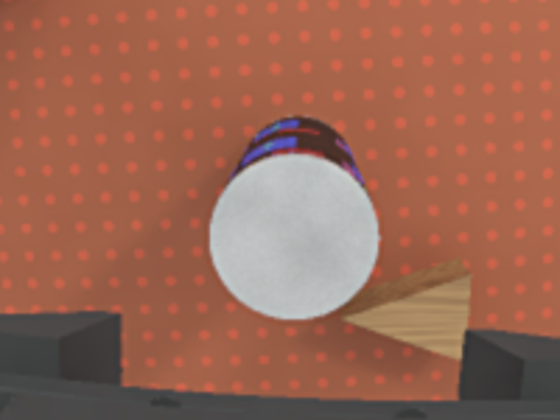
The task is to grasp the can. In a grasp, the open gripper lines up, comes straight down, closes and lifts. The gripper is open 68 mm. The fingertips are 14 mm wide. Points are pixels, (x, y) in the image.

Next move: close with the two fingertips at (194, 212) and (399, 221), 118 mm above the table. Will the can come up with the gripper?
Yes.
